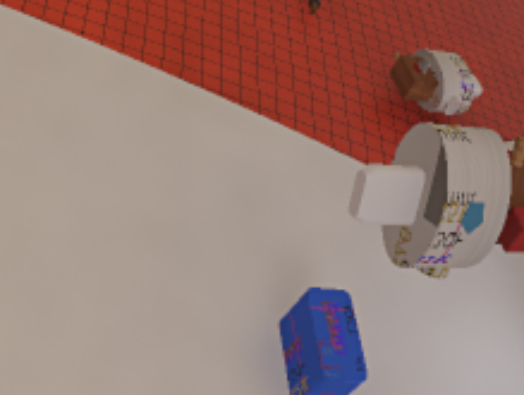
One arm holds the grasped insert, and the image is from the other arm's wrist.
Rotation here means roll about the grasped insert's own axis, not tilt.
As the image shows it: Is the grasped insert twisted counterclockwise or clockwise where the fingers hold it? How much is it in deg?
Counterclockwise, 27°
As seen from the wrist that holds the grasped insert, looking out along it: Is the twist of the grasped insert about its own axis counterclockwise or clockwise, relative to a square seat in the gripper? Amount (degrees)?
Clockwise, 27°
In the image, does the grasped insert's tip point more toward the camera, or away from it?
Toward
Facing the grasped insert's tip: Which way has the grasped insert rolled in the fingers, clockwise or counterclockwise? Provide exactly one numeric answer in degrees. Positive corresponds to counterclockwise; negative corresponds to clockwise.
27
